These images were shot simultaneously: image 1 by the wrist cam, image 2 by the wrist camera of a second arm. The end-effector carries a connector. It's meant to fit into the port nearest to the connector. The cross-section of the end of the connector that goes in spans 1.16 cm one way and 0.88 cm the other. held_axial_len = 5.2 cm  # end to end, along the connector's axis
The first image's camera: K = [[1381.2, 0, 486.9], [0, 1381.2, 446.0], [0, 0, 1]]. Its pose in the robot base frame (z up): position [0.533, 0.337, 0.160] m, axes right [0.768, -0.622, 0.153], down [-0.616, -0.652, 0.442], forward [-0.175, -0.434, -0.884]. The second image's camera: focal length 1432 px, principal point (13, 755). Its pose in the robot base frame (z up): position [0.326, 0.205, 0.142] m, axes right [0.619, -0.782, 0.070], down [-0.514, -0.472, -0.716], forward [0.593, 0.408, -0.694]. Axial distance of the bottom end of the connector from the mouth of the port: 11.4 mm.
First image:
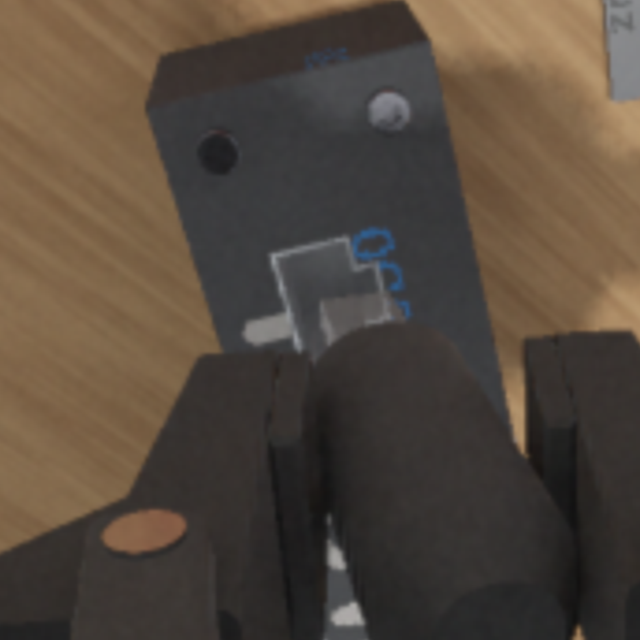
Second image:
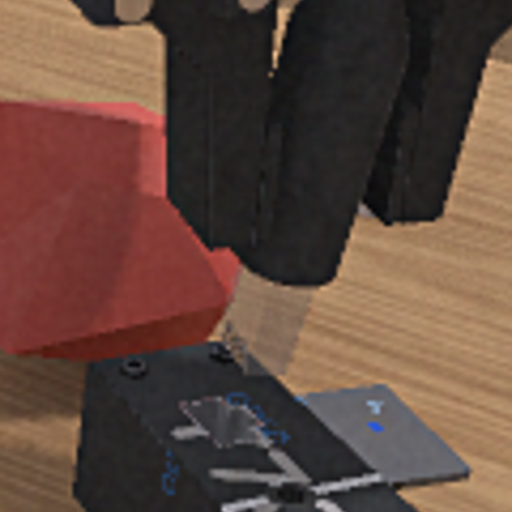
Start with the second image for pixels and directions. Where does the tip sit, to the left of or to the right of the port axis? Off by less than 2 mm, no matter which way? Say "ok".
Right

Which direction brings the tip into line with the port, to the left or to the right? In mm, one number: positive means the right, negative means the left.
-2.7

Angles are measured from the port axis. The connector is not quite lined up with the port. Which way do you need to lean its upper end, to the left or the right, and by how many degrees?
To the left, 5°

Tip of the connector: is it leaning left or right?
Left.

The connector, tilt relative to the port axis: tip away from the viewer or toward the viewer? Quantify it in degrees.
Toward, 3°

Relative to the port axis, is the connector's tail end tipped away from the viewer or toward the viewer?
Away

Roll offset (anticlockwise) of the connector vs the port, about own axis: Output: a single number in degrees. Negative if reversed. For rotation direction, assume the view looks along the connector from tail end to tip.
-9

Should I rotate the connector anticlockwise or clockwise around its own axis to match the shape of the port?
Anticlockwise

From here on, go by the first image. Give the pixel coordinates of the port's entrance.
(325, 304)

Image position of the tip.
(359, 352)

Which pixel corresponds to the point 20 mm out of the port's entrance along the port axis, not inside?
(336, 382)

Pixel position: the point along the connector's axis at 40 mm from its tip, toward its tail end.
(456, 562)

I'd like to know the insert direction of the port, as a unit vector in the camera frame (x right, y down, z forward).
[-0.15, -0.44, 0.88]

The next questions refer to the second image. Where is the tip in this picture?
(250, 356)

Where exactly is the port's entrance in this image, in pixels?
(219, 421)

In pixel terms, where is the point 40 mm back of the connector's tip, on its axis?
(334, 79)

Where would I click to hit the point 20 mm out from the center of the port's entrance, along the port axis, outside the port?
(243, 301)

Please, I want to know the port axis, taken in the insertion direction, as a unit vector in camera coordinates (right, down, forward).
[-0.07, 0.72, 0.69]

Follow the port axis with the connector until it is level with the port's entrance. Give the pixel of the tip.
(237, 423)

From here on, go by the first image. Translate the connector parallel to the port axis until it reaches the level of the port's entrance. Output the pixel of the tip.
(351, 309)

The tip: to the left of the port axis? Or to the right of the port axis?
Right
